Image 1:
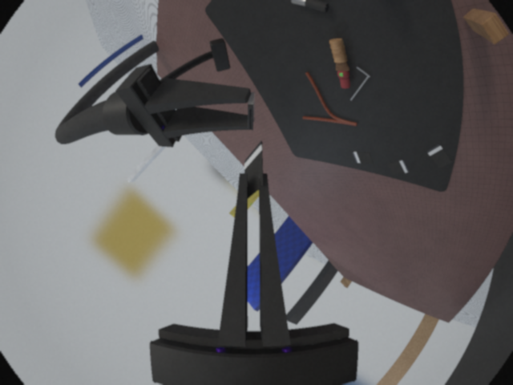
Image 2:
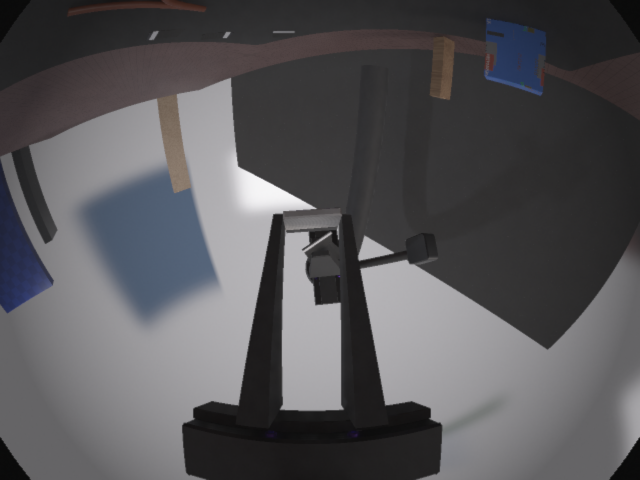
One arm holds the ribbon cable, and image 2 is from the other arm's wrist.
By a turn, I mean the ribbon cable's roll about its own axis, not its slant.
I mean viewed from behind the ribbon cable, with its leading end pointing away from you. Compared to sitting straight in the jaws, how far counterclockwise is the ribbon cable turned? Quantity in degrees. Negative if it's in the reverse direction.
-29
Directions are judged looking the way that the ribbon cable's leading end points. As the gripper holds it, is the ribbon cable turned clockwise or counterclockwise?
clockwise
